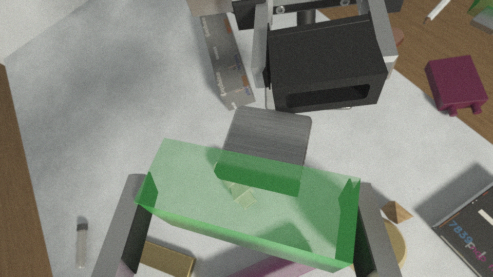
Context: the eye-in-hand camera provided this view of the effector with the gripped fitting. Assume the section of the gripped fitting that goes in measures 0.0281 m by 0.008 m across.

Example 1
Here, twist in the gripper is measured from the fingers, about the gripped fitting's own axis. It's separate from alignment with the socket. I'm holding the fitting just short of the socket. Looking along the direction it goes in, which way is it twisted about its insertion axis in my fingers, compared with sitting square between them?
Counterclockwise
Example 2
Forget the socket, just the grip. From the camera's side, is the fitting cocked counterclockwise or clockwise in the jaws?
counterclockwise
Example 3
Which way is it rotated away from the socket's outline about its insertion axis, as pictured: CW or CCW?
CW
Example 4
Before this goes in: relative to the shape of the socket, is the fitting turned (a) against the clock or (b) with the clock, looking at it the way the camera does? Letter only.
b
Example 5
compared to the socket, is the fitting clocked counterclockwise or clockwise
clockwise
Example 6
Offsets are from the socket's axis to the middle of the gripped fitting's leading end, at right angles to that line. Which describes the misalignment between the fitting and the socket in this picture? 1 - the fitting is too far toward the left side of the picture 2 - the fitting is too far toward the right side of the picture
1
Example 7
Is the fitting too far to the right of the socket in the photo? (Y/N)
N
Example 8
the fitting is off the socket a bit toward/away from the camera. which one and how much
away, 1.6 mm
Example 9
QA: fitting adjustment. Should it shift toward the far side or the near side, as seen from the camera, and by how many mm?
Near side, 1.6 mm
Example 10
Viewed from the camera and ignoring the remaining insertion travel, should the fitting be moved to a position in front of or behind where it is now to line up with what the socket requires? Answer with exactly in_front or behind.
in_front
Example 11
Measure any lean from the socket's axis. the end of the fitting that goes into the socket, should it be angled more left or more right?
left
